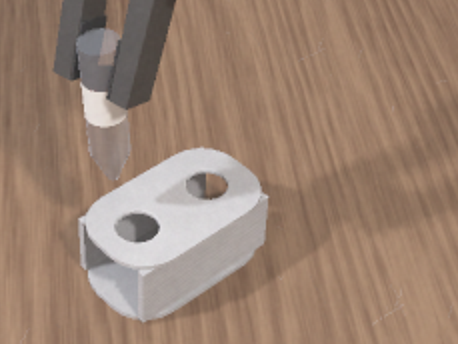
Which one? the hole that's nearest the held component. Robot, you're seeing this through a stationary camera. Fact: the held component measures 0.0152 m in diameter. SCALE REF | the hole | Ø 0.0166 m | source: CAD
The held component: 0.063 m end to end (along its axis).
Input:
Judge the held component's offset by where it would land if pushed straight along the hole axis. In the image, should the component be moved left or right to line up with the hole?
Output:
Right
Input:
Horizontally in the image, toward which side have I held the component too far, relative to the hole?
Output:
The left.
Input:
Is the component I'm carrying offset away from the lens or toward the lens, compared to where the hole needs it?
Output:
It's offset away from the lens.
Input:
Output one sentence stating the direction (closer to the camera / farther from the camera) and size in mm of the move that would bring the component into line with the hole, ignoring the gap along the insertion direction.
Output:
Move it 8.4 mm closer to the camera.
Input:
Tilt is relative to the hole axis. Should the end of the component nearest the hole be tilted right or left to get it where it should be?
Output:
left
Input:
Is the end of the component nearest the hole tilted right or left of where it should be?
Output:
right
